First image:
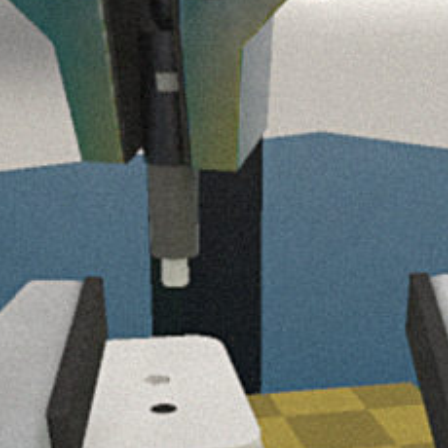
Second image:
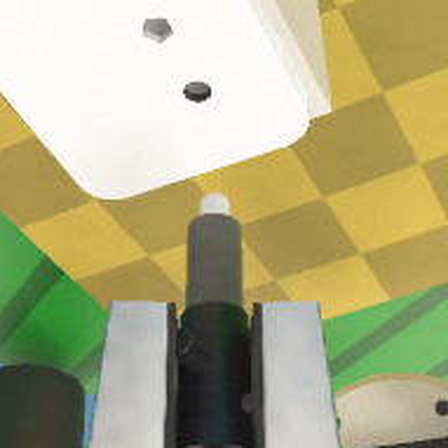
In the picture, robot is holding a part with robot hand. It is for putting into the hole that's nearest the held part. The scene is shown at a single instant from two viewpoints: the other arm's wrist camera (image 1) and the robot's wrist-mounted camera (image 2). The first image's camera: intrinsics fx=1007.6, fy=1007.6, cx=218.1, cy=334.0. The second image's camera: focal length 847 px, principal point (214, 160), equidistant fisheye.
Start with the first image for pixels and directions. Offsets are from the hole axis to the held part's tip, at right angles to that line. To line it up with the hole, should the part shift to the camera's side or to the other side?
the other side

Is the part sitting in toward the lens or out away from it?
in

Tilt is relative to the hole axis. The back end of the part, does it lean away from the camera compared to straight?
No

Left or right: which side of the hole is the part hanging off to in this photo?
right

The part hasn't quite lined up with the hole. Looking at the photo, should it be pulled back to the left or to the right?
It should be pulled back to the left.

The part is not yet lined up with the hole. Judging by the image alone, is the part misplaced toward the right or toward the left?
Toward the right
